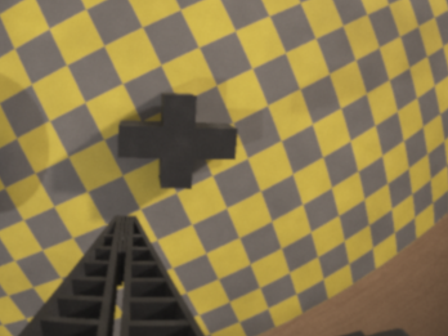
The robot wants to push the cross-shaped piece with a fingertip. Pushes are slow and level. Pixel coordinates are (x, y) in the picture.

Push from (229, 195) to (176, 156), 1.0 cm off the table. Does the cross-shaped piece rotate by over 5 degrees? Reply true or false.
true
